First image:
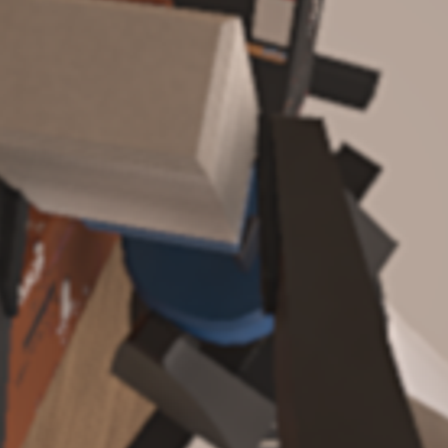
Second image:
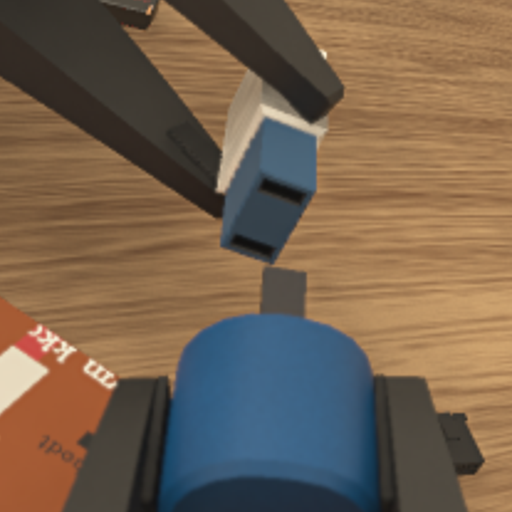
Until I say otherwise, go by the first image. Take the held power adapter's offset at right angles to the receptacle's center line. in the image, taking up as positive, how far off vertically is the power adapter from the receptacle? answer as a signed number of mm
+2 mm
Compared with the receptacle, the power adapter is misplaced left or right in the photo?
Right
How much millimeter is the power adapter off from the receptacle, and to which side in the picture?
2 mm to the right
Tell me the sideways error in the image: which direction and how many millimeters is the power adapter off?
Right, 2 mm
